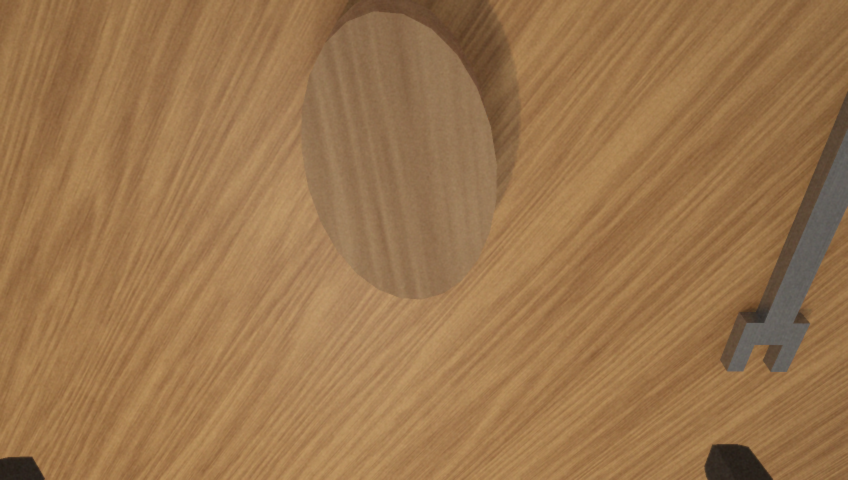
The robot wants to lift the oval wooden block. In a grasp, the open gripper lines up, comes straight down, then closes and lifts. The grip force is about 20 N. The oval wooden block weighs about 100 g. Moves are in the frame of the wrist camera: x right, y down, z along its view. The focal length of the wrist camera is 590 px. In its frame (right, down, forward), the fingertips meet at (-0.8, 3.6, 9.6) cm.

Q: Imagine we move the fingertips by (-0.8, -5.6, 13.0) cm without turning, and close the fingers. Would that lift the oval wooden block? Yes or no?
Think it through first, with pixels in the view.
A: Open fingertips: (239, 190) and (523, 184)
Their height above the table: 1.8 cm
Way in: clear.
The fingers overlap it by 1.0 cm from their tips.
Width at the pads: 6.7 cm
Once gripped, the pads press on it about 5° from head-on.
Weight: about 100 g
Center of mass: (402, 159), 1.0 cm horizontally from the middle of where it's gripped
The pads can hold that.
Answer: Yes

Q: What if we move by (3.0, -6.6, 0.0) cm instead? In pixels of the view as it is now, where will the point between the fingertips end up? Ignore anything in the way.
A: (558, 53)

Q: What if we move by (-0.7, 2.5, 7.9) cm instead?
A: (370, 446)

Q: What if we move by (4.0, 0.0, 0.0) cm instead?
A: (617, 461)

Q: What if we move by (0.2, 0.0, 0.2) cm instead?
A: (386, 456)

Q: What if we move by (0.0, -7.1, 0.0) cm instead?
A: (369, 26)

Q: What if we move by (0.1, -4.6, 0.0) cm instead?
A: (377, 180)

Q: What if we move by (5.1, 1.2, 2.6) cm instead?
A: (627, 473)
